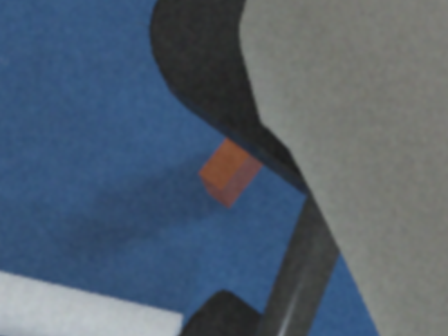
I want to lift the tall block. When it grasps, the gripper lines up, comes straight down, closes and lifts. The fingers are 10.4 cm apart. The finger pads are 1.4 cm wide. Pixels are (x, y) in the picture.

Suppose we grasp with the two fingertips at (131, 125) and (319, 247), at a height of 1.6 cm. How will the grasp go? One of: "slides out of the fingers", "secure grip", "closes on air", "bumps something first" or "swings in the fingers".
secure grip
